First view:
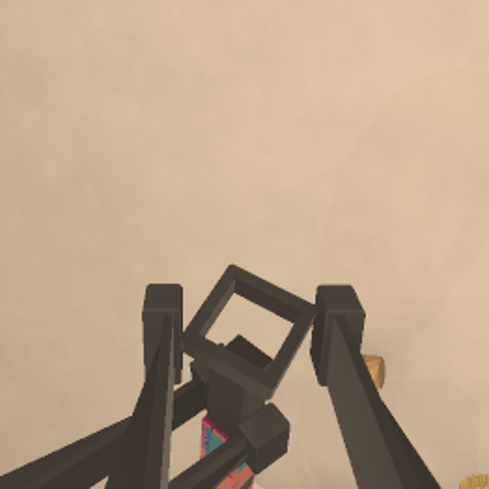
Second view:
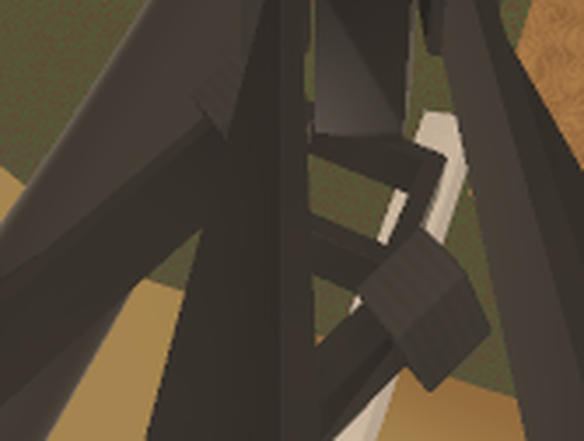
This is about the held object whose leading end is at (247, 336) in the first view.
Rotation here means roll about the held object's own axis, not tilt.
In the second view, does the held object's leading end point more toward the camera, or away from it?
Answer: Toward
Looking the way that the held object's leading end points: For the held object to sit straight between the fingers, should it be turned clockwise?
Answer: No
